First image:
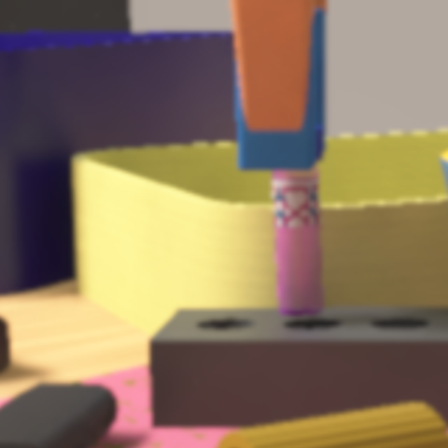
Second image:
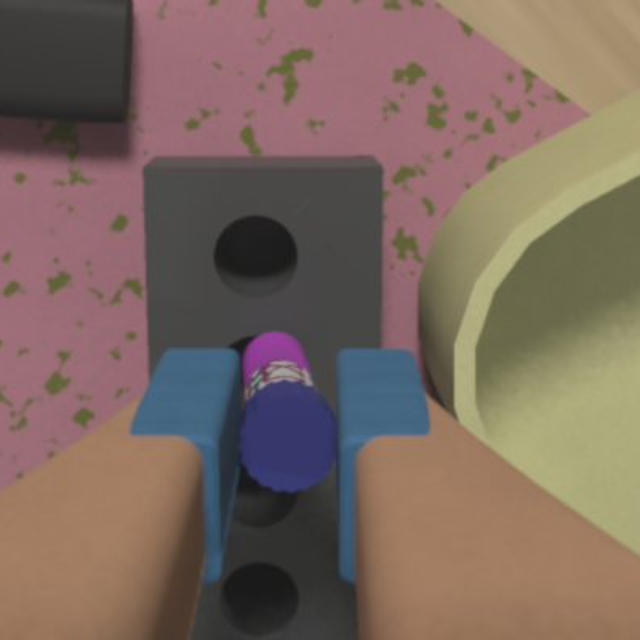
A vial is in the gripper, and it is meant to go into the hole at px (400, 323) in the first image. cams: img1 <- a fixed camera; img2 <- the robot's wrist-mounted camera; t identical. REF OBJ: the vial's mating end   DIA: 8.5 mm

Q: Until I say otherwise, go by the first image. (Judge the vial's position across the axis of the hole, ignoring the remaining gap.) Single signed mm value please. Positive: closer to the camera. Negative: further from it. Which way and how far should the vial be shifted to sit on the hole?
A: 4
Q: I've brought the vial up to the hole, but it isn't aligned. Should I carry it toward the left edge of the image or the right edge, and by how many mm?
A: The right edge, 19 mm
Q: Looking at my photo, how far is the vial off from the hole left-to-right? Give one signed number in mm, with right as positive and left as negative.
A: -19 mm
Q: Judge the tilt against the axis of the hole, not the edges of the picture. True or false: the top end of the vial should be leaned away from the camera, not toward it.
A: False
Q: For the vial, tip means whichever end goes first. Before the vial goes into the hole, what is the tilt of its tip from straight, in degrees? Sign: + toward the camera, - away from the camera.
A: +3°
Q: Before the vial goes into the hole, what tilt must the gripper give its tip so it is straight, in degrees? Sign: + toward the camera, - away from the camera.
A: -3°
